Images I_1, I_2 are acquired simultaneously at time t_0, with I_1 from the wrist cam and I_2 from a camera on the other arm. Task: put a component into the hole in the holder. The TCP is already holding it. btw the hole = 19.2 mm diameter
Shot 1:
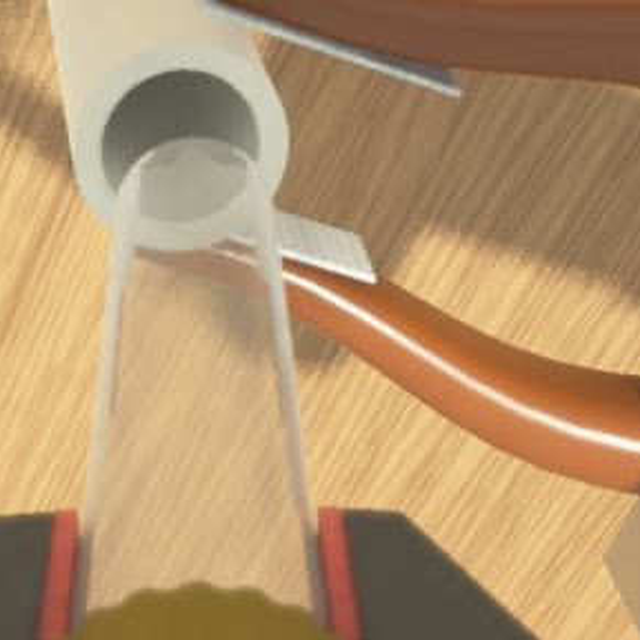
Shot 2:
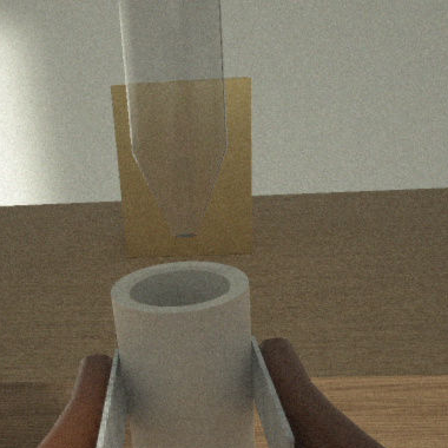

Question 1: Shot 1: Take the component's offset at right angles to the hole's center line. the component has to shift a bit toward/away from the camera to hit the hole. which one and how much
away, 2 mm

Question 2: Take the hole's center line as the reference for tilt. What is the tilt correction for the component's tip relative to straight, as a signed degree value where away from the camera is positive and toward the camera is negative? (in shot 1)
-6°

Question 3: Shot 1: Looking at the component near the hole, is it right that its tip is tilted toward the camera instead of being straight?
No

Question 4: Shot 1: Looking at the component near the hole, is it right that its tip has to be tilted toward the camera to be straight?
Yes

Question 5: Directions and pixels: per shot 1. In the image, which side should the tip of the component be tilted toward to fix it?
Left

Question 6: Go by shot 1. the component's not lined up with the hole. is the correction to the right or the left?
to the left

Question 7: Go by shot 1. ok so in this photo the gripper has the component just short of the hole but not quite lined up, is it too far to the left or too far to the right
too far to the right
